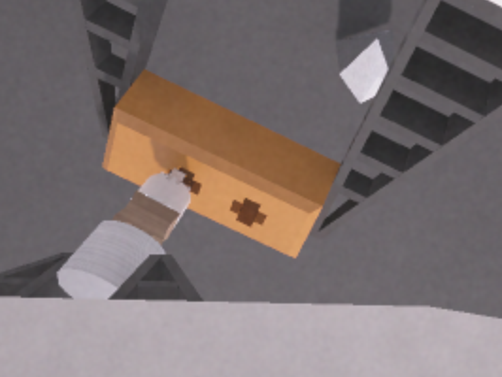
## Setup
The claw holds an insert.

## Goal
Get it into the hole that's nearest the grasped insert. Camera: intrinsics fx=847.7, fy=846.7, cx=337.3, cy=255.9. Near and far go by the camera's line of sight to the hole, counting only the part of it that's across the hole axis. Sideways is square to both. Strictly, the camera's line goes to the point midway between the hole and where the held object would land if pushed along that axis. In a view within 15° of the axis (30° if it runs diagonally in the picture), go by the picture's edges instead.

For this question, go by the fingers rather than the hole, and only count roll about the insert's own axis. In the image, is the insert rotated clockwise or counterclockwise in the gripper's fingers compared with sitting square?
clockwise
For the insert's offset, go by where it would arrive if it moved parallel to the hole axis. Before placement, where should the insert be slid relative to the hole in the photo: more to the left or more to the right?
It should be slid more to the right.
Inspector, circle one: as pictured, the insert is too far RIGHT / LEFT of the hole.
Left
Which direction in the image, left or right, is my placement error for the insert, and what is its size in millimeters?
Left, 1.4 mm
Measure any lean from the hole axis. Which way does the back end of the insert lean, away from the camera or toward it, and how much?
Toward the camera, 28.7 degrees.
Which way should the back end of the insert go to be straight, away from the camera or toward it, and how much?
Away from the camera, 28.7 degrees.
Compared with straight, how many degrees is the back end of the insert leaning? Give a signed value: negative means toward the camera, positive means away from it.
-28.7°
